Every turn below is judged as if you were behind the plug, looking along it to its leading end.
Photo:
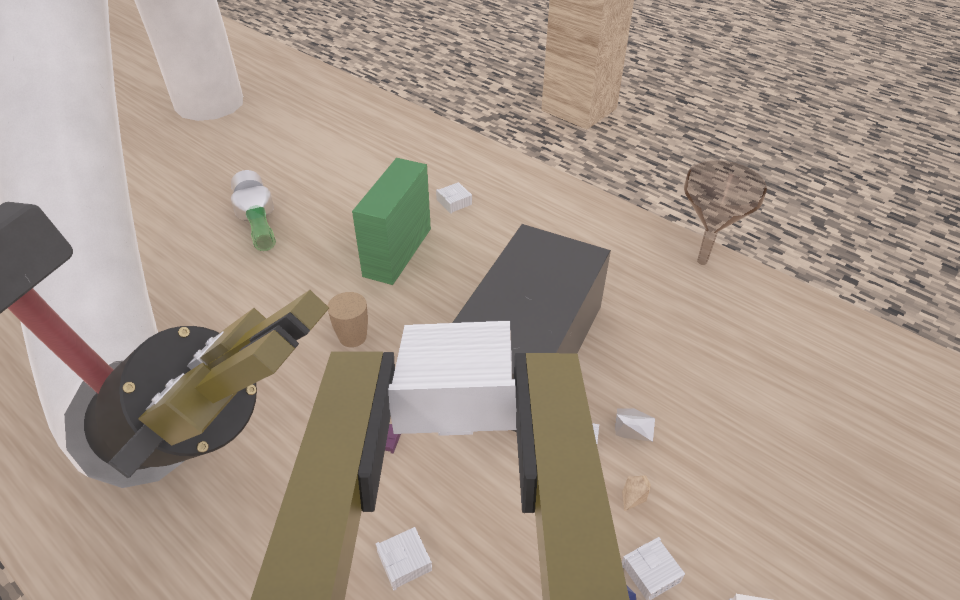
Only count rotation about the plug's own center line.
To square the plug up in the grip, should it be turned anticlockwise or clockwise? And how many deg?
4° clockwise
